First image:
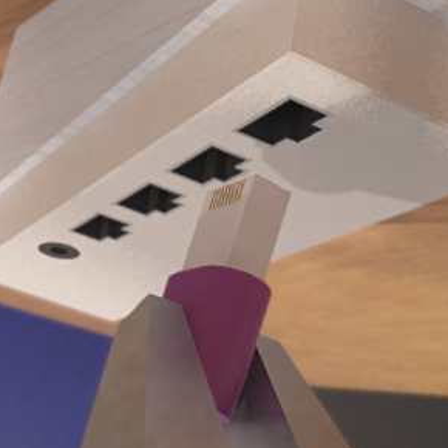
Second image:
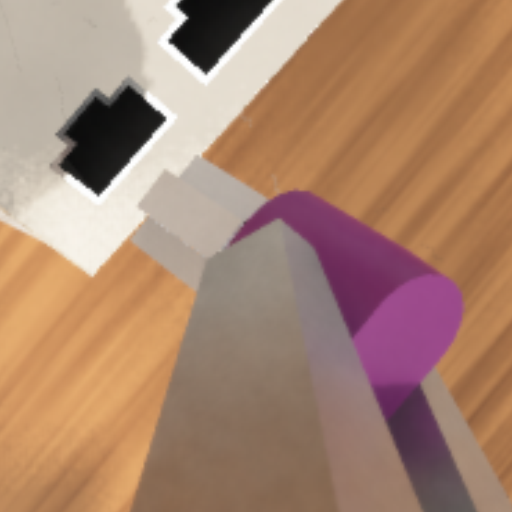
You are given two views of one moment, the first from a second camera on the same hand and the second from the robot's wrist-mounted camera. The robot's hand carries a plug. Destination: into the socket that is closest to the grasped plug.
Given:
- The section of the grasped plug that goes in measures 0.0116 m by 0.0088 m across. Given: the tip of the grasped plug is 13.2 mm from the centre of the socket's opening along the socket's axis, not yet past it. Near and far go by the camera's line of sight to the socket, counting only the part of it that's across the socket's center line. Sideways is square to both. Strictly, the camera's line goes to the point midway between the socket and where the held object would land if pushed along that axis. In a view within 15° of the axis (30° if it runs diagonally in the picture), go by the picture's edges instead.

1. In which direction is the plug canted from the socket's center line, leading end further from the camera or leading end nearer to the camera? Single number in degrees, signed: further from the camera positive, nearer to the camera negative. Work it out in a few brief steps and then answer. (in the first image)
Leading end at (248, 191)
20 mm back along its center line: (208, 314)
If it were straight, that would be at (230, 315)
The difference has a component of 2.0 px further from the camera
At about 2.28 px/mm, that's 2.0 / 2.28 = 0.9 mm
Its tail end leans asin(0.9 / 20) = 3° that way, so its leading end points nearer to the camera
=> -3

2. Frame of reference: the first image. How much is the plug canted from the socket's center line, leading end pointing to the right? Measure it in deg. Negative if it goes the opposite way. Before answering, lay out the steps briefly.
Leading end at (248, 191)
20 mm back along its center line: (208, 314)
If it were straight, that would be at (230, 315)
The difference has a component of 21.8 px to the left
At about 7.14 px/mm, that's 21.8 / 7.14 = 3.1 mm
Its tail end leans asin(3.1 / 20) = 9° that way, so its leading end points to the right
=> 9

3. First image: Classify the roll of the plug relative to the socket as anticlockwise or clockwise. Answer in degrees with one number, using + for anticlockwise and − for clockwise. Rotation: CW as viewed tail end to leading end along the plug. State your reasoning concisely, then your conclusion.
Across its leading end, its midline runs from (225, 178) to (271, 203)
Matched to the socket, that would run from (225, 178) to (271, 203)
So it's rolled about 0°
=> 0

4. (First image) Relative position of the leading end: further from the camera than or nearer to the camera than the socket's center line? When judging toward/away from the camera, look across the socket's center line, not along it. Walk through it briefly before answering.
The first image: leading end at (248, 191), socket at (280, 123)
The second image: leading end at (179, 211), socket at (113, 142)
Let g be the gap along the axis, d the offset away from the first image's camera, and s the offset to the right in the first image
s ≈ -3.3 mm
In the first image it looks 9.9 mm out along the axis: 0.86 g + 0.51 d + 0.01 s = 9.9
In the second image it looks 10.5 mm out along the axis: 0.52 g - 0.59 d - 0.62 s = 10.5
Solving: g = 13.2 mm, d = -2.7 mm
=> nearer
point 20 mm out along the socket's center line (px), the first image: (264, 241)
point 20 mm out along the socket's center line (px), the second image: (180, 216)
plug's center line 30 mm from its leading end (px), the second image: (354, 333)
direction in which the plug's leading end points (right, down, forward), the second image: [-0.38, -0.47, 0.80]
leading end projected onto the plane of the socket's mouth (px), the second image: (135, 163)
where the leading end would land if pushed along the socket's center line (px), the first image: (259, 112)
